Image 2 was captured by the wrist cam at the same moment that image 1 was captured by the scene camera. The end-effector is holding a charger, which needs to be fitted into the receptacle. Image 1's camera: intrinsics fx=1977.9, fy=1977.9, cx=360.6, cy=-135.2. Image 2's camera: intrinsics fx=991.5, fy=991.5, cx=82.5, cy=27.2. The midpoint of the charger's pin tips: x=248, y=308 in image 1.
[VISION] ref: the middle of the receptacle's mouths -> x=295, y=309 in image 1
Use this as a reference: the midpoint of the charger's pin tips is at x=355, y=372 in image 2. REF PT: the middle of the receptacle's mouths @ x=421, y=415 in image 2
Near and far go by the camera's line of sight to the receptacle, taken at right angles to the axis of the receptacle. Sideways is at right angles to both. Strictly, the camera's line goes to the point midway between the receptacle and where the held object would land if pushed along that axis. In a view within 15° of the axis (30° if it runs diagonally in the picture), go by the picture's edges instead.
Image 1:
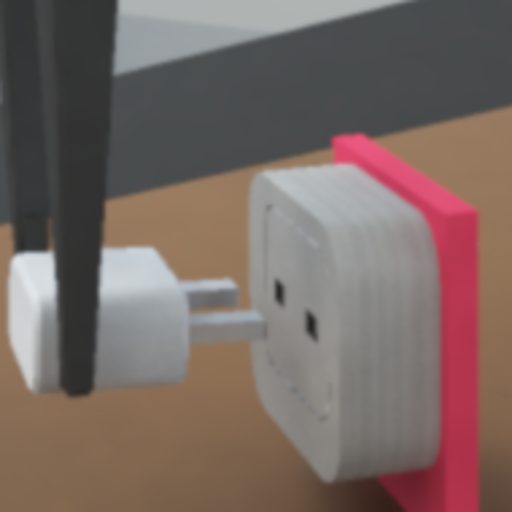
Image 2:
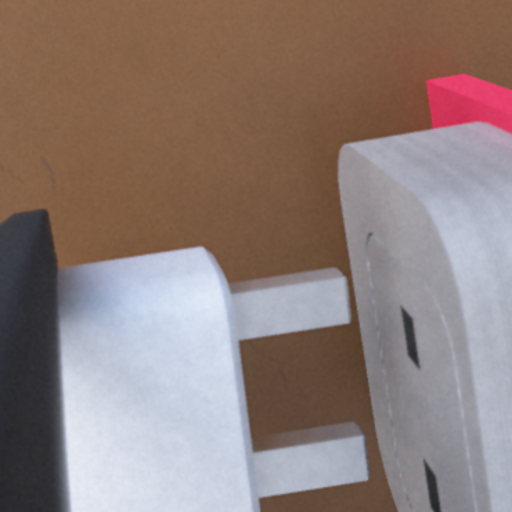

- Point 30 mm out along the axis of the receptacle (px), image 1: x=150, y=326
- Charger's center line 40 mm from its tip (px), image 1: x=53, y=320
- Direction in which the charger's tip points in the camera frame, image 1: [0.95, 0.01, 0.30]
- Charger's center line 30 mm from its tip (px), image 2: x=136, y=406
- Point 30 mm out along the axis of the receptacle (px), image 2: x=202, y=451
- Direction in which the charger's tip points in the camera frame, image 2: [0.99, -0.14, 0.03]
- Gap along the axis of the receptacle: 7.8 mm
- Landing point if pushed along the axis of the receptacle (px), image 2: x=411, y=363
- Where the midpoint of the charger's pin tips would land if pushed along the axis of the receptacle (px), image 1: x=285, y=304
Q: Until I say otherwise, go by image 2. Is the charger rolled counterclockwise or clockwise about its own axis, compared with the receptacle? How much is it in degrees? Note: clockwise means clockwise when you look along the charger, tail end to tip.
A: 0 deg
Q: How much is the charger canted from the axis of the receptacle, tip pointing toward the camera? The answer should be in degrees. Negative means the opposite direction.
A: -3
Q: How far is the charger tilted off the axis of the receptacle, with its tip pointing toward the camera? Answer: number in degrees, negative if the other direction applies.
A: -3
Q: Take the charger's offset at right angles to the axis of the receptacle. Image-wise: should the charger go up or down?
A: Down
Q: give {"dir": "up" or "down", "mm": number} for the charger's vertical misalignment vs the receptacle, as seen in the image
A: {"dir": "up", "mm": 6.6}
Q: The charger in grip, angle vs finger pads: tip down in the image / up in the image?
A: Down
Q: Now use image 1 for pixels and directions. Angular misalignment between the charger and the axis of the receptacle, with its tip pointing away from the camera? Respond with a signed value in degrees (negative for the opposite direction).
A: -1
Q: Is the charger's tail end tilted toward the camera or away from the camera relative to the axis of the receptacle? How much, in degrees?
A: Away, 1 deg
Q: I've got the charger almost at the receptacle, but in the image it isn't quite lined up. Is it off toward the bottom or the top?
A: top
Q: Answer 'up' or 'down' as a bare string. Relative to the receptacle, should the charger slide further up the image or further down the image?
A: down
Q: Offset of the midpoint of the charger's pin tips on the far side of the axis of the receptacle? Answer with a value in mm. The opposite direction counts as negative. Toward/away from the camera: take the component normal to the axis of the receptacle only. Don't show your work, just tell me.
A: 6.9
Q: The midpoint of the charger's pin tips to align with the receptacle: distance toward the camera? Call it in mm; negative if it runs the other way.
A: 6.9
